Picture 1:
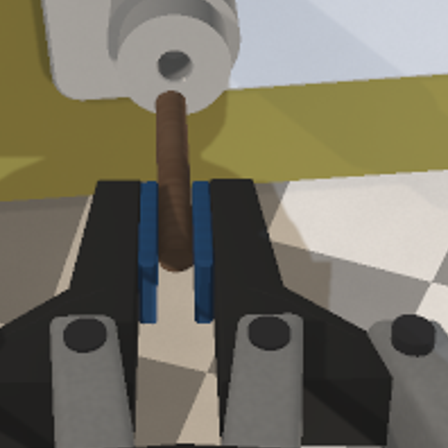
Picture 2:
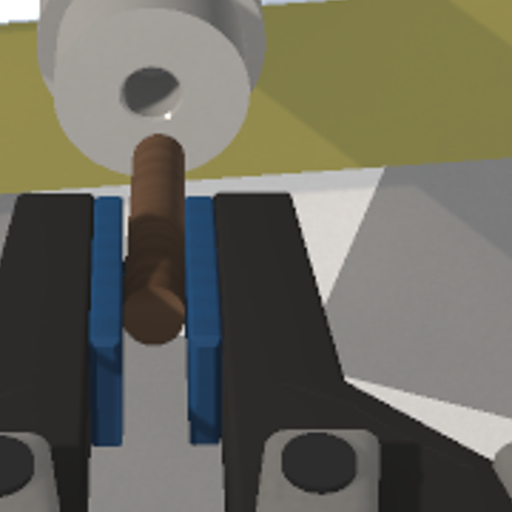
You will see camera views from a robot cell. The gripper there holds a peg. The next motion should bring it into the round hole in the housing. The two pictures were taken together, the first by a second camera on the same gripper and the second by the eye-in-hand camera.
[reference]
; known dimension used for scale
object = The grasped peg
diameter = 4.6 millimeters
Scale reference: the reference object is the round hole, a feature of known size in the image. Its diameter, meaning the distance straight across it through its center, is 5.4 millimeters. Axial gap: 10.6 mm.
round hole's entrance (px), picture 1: (174,66)
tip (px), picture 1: (170,102)
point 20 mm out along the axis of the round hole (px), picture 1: (175,136)
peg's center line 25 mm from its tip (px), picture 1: (175,235)
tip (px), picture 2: (159,158)
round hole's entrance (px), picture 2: (151,94)
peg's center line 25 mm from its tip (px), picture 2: (154,290)
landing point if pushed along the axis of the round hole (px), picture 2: (157,92)
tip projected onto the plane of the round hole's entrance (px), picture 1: (170,67)
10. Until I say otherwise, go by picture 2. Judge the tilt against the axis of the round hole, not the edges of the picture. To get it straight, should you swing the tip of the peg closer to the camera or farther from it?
closer
